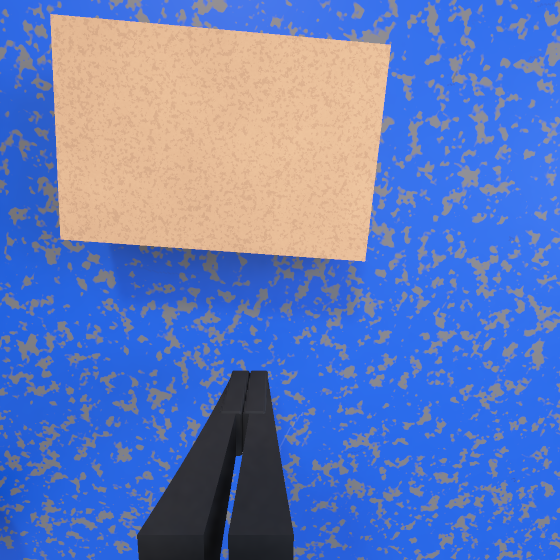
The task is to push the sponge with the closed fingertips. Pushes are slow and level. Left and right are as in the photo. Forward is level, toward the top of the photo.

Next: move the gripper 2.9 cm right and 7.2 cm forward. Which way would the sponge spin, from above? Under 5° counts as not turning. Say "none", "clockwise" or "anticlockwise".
anticlockwise

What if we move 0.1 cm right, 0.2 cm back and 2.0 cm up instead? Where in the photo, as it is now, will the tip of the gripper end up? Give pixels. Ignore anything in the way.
(248, 421)

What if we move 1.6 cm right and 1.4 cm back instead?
(288, 419)

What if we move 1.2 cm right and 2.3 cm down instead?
(277, 364)

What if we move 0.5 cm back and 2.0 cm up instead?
(245, 430)
